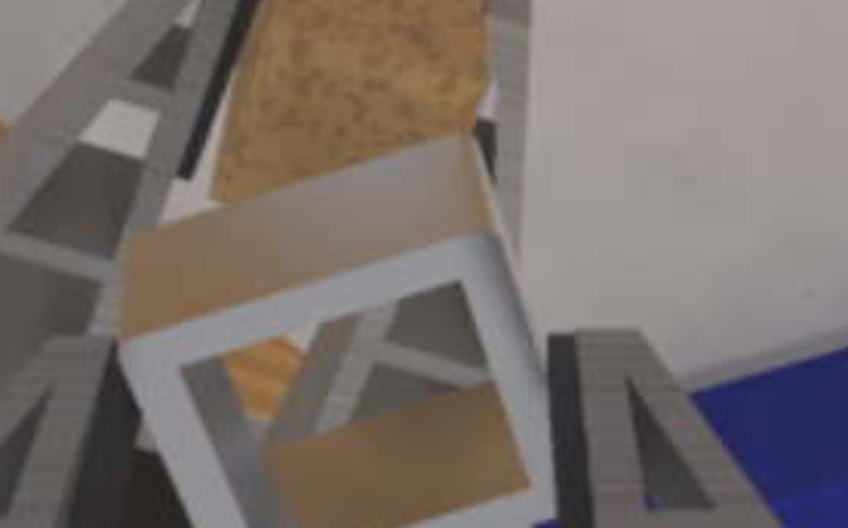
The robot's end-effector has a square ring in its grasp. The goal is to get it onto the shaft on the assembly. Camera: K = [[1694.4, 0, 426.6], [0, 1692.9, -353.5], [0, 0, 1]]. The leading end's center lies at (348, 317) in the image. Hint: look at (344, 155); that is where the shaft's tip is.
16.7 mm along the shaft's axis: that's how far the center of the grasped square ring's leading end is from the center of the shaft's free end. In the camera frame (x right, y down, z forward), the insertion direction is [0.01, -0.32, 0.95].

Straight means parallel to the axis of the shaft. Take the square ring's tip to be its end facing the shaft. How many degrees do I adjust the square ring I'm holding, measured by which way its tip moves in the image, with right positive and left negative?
8°
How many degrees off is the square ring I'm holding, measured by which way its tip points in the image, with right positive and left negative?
-8°
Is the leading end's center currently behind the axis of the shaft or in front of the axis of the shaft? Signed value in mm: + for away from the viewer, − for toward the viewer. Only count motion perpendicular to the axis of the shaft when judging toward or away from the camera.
4.1
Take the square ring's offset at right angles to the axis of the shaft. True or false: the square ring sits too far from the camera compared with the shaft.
True
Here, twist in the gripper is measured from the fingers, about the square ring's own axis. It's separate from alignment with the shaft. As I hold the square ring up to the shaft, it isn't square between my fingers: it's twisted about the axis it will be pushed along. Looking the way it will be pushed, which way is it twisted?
Counterclockwise
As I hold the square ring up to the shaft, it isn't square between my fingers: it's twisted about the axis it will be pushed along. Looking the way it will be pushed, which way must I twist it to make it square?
Clockwise
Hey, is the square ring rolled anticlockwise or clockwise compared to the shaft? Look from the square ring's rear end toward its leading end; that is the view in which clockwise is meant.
anticlockwise
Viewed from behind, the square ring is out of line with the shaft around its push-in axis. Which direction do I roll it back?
Clockwise
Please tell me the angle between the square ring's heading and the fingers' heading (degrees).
8
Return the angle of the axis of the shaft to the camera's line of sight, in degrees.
36
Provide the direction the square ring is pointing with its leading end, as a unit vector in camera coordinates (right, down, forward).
[-0.12, -0.35, 0.93]
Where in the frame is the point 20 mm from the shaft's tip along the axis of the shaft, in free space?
(329, 303)
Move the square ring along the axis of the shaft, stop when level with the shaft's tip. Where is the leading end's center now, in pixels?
(358, 193)
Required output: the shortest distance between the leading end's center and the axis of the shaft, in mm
4.4
